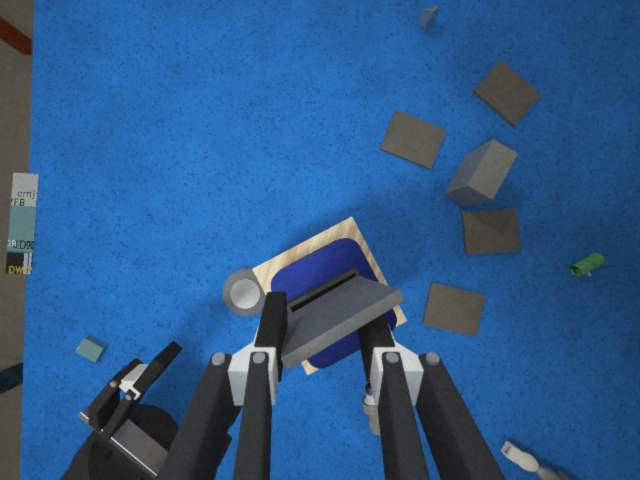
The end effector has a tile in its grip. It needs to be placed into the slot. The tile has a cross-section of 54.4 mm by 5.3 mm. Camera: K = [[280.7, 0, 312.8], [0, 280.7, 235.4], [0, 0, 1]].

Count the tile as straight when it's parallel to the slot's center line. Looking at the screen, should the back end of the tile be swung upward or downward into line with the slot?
downward
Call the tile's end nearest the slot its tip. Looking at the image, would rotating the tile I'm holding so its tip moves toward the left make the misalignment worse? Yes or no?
Yes
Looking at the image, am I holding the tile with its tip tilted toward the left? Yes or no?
Yes
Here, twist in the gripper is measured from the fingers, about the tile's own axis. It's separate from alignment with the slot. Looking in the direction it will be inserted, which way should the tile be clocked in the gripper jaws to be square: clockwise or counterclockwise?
Clockwise
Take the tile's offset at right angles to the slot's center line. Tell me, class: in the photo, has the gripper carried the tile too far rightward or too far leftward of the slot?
It has carried it too far leftward.
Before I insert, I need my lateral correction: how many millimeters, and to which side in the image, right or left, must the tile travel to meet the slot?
2.3 mm, right
